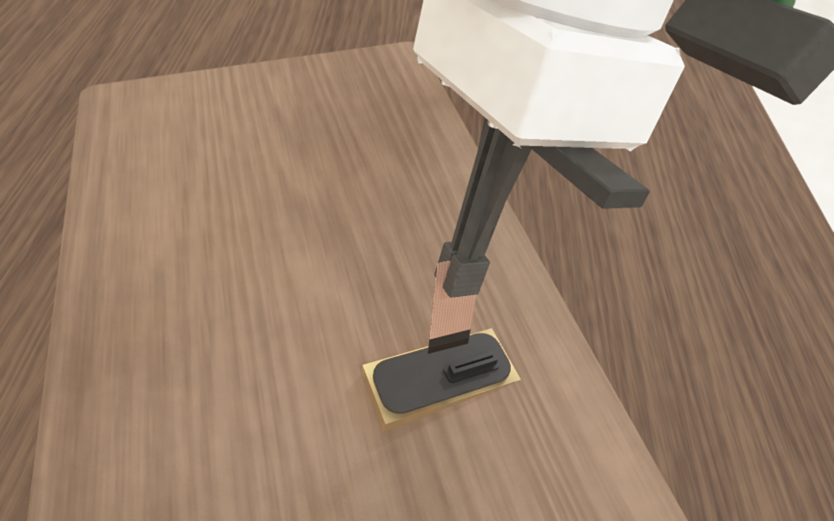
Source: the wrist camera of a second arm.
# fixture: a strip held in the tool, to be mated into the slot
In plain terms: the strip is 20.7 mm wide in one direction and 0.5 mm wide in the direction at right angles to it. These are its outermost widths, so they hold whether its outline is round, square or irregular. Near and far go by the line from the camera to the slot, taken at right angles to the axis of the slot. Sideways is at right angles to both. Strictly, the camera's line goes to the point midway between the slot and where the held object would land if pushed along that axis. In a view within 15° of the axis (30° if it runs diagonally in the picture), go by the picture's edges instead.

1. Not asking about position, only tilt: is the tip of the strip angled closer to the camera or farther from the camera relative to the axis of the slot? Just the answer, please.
Closer

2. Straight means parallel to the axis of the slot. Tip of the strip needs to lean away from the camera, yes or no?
Yes

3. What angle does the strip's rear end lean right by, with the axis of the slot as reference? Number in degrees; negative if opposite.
-8

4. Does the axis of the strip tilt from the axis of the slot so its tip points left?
No

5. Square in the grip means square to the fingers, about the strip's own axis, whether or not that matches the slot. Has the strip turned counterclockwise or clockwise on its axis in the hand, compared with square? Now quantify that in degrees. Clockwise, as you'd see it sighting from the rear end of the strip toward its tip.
2° clockwise

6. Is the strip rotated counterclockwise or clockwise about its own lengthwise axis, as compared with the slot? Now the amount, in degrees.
2° clockwise

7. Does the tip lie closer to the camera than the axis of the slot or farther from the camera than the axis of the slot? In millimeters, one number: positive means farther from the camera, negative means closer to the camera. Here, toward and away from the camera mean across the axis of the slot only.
-9.9

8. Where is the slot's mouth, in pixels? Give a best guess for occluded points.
(474, 361)

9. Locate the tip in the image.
(448, 348)

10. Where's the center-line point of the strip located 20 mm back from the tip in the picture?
(452, 318)

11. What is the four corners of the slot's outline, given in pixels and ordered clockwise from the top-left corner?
(455, 366), (492, 355), (493, 356), (455, 368)

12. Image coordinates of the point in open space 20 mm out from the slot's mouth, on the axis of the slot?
(483, 340)

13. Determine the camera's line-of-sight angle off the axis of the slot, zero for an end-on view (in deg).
34

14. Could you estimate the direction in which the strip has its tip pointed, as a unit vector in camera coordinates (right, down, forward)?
[-0.06, 0.77, 0.63]

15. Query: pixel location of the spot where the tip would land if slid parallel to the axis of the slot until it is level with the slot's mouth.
(441, 366)

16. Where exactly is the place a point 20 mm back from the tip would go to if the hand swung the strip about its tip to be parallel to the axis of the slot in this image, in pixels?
(456, 324)
